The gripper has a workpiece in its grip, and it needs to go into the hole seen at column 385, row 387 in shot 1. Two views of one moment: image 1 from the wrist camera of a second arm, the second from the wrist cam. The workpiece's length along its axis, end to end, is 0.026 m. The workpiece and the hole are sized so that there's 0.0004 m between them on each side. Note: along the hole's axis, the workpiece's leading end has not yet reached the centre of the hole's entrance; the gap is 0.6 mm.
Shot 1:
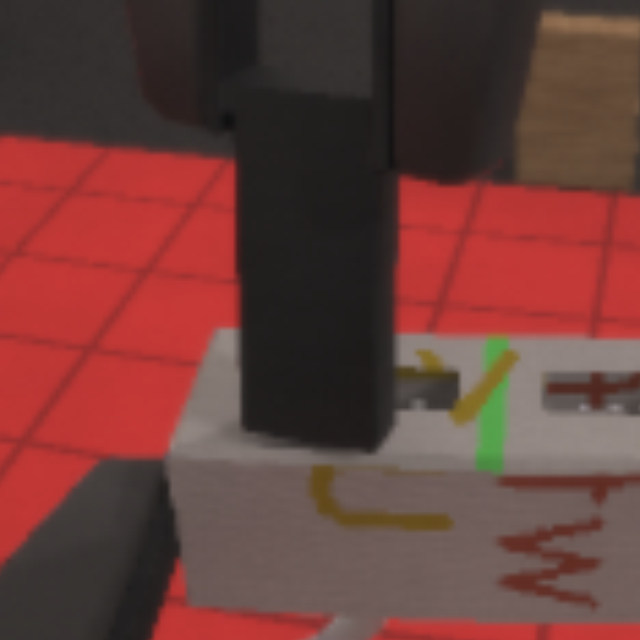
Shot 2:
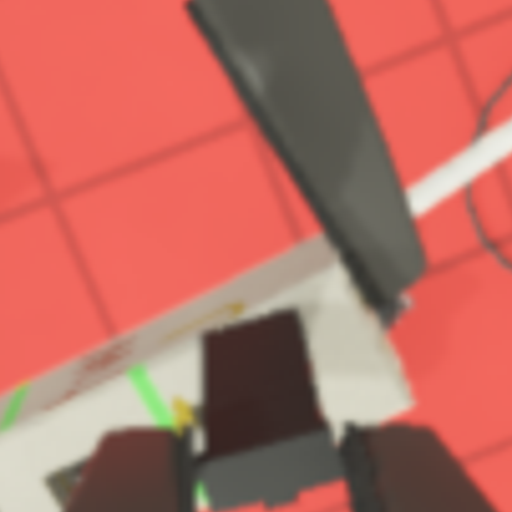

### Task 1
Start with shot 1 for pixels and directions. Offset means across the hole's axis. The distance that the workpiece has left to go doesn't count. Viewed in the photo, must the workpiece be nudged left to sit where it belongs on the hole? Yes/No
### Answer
No
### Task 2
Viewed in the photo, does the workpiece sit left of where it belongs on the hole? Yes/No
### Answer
Yes
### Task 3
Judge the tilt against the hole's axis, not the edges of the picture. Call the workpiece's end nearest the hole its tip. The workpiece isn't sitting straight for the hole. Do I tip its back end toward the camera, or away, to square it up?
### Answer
Toward
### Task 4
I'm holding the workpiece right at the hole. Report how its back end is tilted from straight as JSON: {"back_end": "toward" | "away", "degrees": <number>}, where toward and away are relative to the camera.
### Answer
{"back_end": "away", "degrees": 7.5}
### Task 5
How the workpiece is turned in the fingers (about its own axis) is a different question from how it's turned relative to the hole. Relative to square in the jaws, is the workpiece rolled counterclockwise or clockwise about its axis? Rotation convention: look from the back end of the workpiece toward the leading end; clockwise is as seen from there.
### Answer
Counterclockwise
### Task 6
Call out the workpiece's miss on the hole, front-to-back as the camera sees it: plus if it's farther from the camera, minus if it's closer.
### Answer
-5.8 mm
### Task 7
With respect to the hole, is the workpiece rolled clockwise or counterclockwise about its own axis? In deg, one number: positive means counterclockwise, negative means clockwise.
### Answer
-11.7
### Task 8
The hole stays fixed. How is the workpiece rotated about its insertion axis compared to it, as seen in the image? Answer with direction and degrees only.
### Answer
clockwise 11.7 degrees
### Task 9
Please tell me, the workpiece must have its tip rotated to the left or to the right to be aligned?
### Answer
To the right.
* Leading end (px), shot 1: (318, 429)
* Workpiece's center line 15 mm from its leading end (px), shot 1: (317, 239)
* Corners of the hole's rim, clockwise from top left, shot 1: (318, 364), (461, 369), (456, 411), (307, 406)
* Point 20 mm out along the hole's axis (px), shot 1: (376, 153)
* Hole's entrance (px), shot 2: (247, 406)
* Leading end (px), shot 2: (254, 338)
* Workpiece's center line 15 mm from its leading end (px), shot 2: (263, 409)
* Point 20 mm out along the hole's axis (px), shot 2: (250, 486)
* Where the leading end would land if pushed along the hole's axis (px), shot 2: (254, 336)
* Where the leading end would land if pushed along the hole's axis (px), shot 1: (319, 435)
